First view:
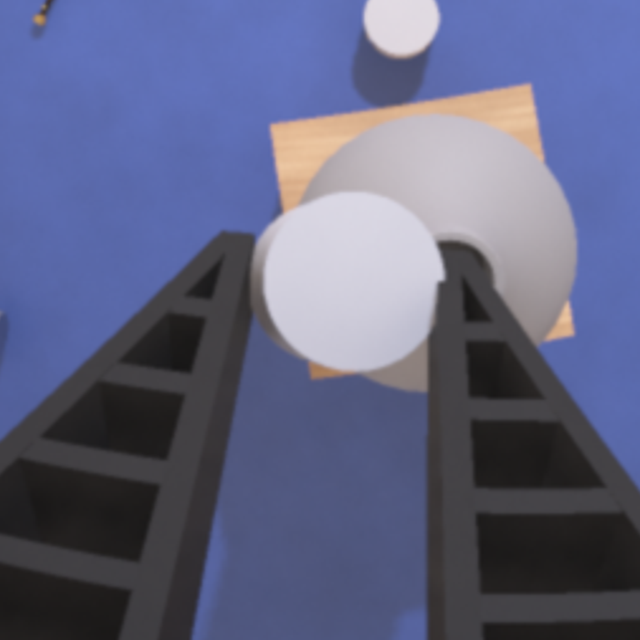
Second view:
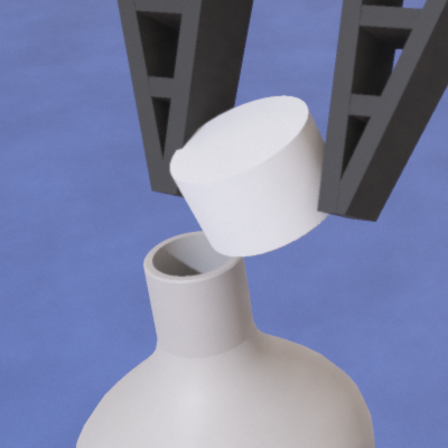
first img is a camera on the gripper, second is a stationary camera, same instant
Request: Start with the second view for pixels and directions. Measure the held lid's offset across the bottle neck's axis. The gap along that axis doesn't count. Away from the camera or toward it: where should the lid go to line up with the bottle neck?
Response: Away from it
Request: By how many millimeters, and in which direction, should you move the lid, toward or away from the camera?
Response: 9 mm away from the camera
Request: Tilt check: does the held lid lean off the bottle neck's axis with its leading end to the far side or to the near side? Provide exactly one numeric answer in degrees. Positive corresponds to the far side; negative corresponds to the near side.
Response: 0.4
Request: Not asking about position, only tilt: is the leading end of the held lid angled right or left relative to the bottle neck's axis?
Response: Right
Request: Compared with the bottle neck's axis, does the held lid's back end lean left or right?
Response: Left
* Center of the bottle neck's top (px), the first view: [449, 283]
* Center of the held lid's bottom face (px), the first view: [330, 282]
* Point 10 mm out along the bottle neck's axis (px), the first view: [454, 293]
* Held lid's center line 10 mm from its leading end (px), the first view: [347, 281]
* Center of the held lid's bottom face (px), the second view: [276, 211]
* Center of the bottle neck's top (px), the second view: [193, 254]
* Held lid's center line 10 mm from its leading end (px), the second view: [250, 160]
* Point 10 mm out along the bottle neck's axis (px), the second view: [184, 202]
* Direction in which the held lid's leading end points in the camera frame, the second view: [0.35, 0.81, 0.47]
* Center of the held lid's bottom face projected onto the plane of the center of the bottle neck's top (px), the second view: [284, 268]
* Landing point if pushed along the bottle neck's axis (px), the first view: [333, 273]
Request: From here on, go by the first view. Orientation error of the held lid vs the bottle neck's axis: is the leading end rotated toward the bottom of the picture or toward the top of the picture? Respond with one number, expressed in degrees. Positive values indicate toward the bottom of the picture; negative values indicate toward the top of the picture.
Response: 8.4
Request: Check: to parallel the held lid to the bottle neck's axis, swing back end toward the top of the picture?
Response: No
